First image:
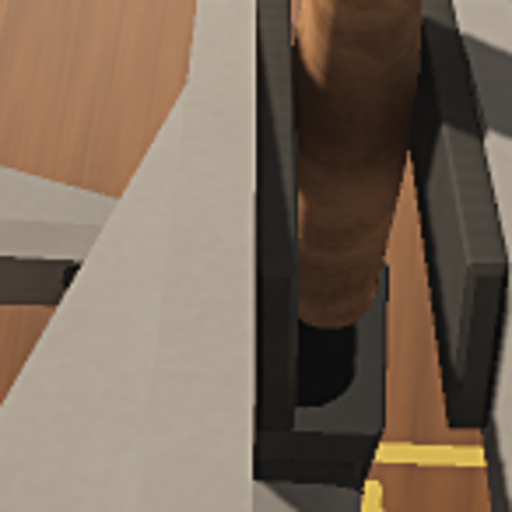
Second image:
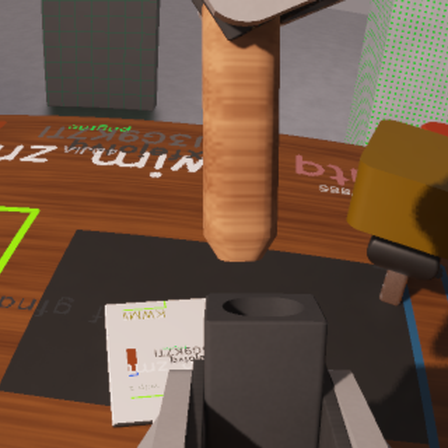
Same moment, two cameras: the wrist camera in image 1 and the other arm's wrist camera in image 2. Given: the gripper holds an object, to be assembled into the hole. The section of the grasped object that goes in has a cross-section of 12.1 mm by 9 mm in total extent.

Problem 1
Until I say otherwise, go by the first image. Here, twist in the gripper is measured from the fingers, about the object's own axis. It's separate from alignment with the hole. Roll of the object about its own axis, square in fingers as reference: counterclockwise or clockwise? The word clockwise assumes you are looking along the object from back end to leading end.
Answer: Counterclockwise
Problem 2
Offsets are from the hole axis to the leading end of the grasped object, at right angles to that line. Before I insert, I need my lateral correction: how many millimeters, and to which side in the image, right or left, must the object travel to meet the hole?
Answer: 1 mm, left
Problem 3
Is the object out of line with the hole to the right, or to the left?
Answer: right
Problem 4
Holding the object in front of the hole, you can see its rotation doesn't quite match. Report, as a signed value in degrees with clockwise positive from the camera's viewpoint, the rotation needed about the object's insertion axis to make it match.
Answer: +8 degrees
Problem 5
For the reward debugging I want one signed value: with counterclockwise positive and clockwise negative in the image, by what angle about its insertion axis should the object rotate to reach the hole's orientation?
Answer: -8°
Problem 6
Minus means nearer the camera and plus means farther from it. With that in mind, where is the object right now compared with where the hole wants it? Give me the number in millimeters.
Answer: +4 mm
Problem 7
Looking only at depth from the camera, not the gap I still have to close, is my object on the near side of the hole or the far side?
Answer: It's on the far side.
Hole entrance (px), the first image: [307, 342]
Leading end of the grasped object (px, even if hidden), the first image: [325, 282]
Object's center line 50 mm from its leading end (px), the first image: [358, 41]
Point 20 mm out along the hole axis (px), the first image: [314, 279]
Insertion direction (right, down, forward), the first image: [0.00, 0.49, 0.87]
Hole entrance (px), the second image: [263, 306]
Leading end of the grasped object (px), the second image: [240, 257]
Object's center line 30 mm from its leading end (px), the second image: [241, 74]
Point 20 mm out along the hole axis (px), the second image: [265, 186]
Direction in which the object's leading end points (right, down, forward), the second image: [0.00, 0.92, 0.40]
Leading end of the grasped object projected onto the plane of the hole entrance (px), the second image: [239, 303]
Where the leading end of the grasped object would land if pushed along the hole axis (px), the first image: [322, 307]
